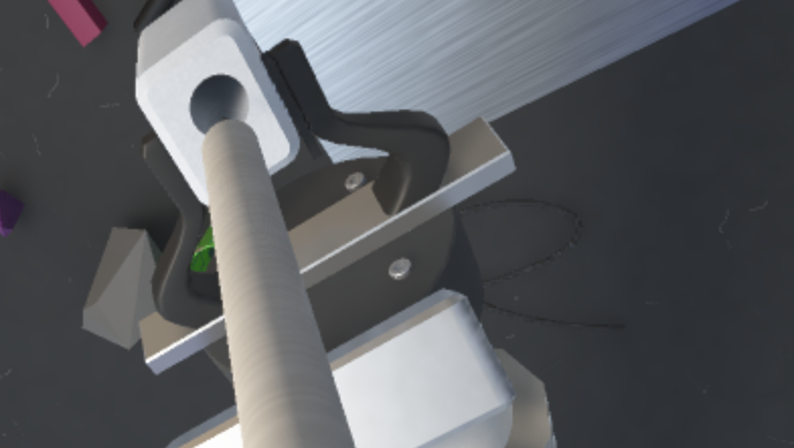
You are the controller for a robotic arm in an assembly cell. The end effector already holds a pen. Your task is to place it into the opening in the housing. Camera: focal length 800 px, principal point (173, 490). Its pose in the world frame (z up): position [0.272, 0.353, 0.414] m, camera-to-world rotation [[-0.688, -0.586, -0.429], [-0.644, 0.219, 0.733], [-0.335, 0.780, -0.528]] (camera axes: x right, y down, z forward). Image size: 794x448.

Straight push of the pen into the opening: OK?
Yes. It's lined up and straight, so guide it straight in.
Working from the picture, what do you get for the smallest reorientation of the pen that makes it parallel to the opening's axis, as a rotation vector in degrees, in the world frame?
[0, 0, 0]
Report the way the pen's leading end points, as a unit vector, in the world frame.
[0.06, 0.43, -0.90]
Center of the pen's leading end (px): (223, 119)
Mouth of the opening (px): (219, 107)
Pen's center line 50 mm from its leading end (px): (249, 234)
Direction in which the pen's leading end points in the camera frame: [-0.02, -0.64, 0.76]
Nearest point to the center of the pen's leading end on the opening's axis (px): (222, 121)
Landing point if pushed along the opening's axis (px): (220, 105)
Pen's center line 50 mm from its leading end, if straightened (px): (249, 236)
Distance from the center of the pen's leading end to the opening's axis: 0 mm
